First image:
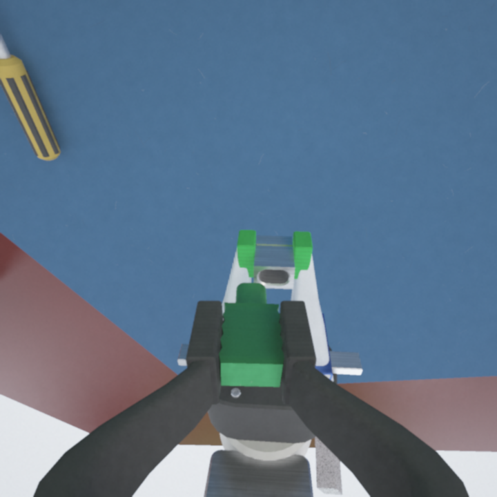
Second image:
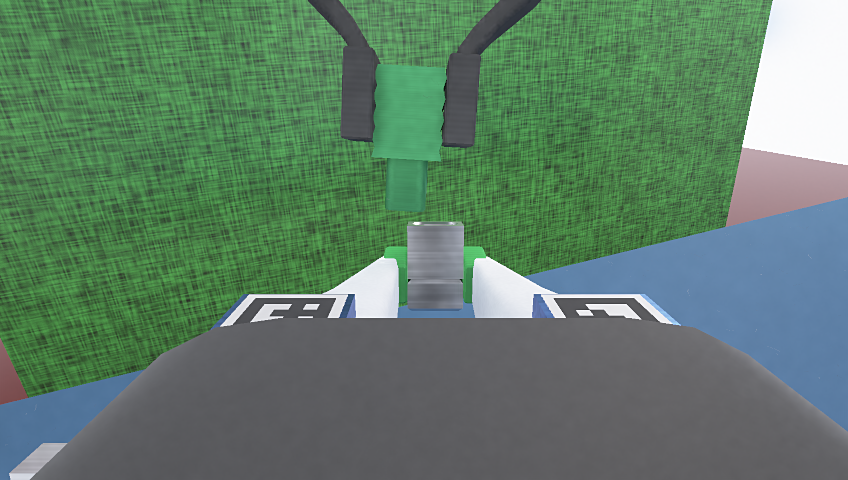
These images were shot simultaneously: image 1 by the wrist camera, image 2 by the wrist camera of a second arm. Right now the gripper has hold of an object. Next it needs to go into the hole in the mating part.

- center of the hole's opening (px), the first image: (273,277)
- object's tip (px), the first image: (251,288)
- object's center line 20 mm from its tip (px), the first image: (251,329)
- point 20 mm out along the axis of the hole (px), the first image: (273,315)
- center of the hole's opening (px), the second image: (435,223)
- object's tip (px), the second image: (404,210)
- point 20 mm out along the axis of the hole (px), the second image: (435,150)
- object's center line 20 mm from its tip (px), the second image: (409,134)
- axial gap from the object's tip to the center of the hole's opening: 4 mm
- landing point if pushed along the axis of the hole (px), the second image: (404,224)
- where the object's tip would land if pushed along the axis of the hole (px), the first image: (251,282)

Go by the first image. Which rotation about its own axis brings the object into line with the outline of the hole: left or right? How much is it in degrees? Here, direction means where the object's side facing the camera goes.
2° left

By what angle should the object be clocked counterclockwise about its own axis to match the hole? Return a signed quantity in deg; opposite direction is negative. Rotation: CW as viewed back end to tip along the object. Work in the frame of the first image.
2

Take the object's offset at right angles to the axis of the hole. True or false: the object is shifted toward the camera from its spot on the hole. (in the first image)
False

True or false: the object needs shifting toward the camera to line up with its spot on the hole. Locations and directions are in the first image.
True

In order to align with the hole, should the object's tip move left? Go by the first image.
no

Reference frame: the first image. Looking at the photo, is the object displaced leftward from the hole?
Yes

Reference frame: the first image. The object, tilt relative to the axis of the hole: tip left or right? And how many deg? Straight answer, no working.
4° left

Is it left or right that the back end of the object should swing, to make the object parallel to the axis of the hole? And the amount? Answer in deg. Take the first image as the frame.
4° left
